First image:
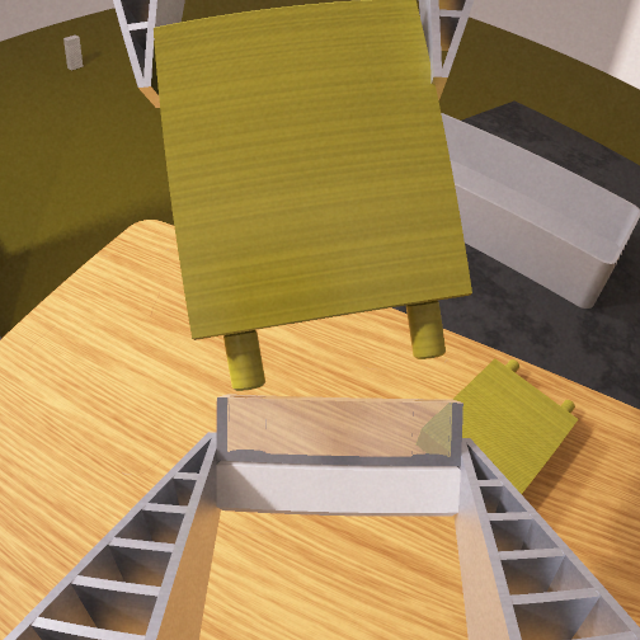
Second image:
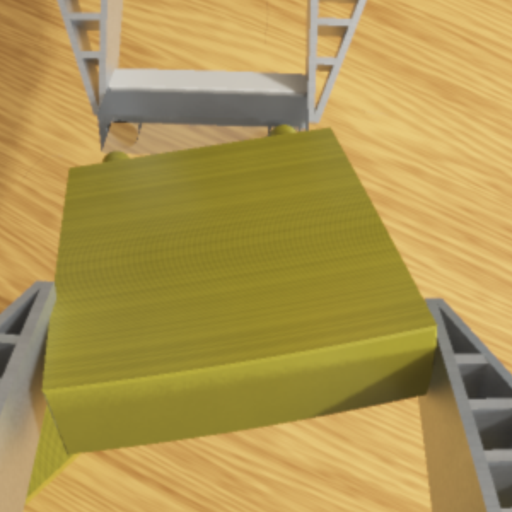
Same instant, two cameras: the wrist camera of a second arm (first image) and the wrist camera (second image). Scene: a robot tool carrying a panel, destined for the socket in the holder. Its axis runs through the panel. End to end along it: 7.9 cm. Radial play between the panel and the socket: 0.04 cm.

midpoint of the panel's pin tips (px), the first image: (341, 372)
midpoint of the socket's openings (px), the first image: (340, 399)
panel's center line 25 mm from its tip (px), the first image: (322, 254)
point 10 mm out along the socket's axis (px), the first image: (341, 351)
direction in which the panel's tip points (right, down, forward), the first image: [0.16, 0.98, 0.09]
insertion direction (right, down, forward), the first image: [-0.02, 1.00, -0.03]
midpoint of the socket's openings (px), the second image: (202, 137)
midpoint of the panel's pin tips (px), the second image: (199, 150)
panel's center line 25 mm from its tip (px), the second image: (210, 206)
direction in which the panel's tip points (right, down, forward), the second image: [-0.11, -0.48, 0.87]
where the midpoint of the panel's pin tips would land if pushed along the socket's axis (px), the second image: (201, 137)
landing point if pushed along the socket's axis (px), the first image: (340, 399)
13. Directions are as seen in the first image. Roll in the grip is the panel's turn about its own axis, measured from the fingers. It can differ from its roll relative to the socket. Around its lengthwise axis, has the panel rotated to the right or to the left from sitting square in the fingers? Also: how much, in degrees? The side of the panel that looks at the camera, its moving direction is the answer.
8° right
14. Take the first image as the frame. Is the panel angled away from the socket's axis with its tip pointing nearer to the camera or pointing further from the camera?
further
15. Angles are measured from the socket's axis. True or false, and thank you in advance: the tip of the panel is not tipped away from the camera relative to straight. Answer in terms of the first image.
False
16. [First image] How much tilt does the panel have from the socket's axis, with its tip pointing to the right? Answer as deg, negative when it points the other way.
10
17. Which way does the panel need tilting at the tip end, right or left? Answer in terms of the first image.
Left
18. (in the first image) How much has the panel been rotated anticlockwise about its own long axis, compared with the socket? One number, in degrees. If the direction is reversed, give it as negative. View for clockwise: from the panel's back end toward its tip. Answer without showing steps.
6
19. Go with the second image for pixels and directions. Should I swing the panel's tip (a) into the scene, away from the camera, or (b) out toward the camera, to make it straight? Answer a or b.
b
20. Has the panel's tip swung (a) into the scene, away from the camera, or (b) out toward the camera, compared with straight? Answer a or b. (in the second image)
a
